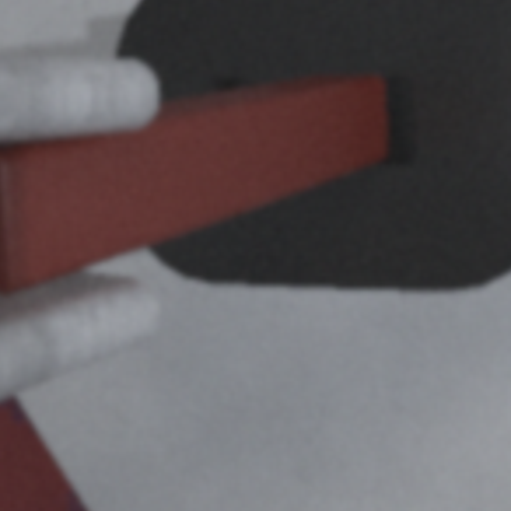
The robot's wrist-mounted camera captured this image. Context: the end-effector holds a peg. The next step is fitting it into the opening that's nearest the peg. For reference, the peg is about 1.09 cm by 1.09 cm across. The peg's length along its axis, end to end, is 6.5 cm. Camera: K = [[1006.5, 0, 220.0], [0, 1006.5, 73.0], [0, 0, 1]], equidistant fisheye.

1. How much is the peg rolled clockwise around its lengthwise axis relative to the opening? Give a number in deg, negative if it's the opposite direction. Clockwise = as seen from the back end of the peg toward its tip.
4
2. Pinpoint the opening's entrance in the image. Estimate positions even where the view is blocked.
(372, 122)
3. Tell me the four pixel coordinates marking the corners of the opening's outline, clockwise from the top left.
(330, 81), (409, 76), (415, 163), (335, 166)
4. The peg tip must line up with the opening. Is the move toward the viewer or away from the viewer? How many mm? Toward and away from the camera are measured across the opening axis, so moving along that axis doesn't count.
1.8 mm toward
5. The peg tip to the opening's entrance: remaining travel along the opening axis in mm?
3.3 mm
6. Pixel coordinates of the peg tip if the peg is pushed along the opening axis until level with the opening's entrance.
(357, 116)
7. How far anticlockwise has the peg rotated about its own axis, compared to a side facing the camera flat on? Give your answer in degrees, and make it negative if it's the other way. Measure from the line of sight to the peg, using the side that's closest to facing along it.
-15
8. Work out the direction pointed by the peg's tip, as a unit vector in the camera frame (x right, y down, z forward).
[0.55, -0.08, 0.83]
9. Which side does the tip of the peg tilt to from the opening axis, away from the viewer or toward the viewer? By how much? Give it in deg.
4 degrees toward
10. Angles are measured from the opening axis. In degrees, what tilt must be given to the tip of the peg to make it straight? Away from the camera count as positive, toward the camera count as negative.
+4°
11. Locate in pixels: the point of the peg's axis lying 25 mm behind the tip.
(243, 145)
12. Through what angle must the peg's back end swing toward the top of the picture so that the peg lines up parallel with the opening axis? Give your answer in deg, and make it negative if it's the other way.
2
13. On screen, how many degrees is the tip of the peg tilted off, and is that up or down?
2°, up
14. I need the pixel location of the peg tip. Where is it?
(347, 117)
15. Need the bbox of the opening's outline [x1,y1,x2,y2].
[330, 76, 415, 166]
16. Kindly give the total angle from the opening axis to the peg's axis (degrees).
5
